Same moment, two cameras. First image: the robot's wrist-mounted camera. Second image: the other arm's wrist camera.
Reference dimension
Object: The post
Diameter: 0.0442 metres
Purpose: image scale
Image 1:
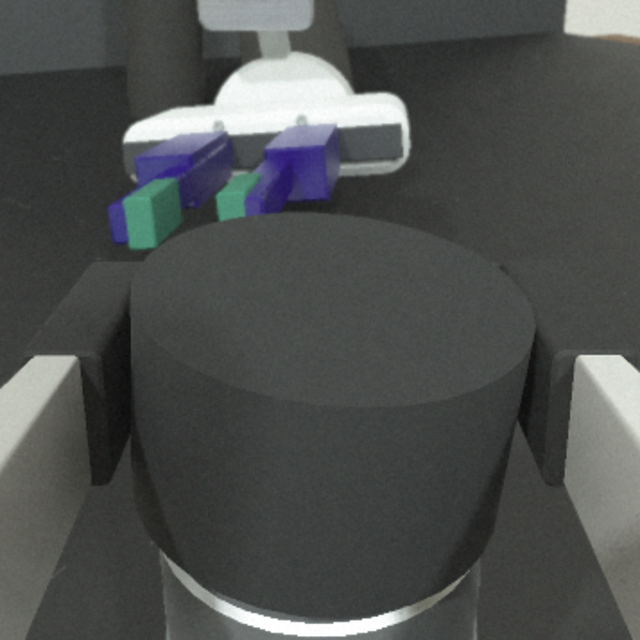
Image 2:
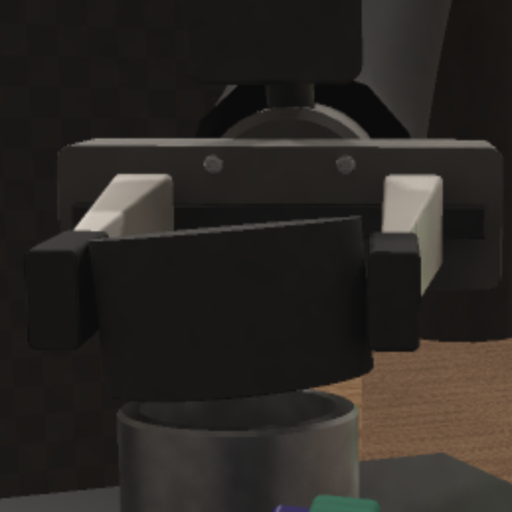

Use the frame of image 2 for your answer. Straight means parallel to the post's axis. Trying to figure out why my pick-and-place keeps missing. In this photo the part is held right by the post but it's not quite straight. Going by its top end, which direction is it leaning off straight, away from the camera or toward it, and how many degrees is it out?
Away from the camera, 3°

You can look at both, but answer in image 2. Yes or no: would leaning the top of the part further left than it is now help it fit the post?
no

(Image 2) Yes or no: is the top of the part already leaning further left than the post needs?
yes

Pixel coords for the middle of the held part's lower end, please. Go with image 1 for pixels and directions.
x=315, y=468

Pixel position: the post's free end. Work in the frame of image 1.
x=319, y=498

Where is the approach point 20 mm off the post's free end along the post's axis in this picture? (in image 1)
x=318, y=371

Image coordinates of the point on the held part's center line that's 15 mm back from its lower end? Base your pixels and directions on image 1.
x=324, y=374

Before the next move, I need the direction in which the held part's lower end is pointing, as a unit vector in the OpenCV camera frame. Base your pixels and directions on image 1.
[-0.08, 0.93, 0.37]

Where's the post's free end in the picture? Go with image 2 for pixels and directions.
x=238, y=406

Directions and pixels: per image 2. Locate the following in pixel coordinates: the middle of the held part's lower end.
x=241, y=379

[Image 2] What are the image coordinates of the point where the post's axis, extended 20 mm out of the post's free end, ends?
x=236, y=297

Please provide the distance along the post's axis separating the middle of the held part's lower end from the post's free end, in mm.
5.0 mm

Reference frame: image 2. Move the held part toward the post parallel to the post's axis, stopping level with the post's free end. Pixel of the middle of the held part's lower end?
x=242, y=406

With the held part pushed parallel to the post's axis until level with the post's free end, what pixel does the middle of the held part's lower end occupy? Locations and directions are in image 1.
x=315, y=498

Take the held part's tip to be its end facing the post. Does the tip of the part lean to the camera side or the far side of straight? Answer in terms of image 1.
It leans to the far side, by 2°.

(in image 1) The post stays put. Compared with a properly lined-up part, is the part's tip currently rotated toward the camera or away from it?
The tip is rotated 2° away from the camera.
